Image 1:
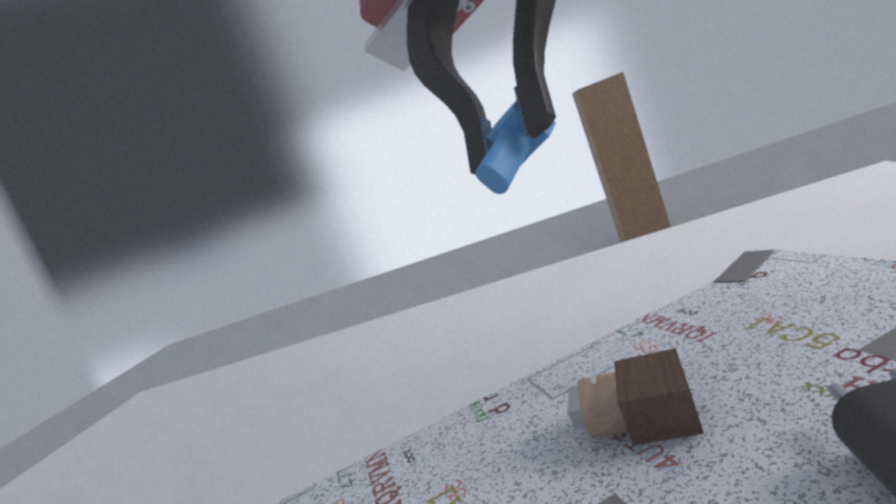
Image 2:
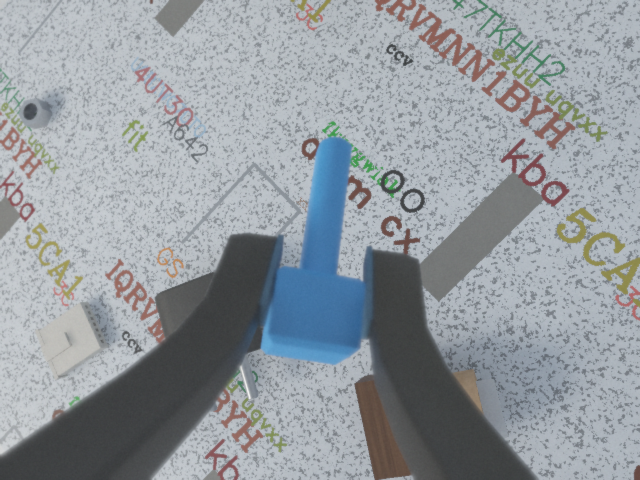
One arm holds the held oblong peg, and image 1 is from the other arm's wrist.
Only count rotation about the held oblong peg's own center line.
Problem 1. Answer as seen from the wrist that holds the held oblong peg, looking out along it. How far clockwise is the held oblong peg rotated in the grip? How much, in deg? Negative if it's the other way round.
+8
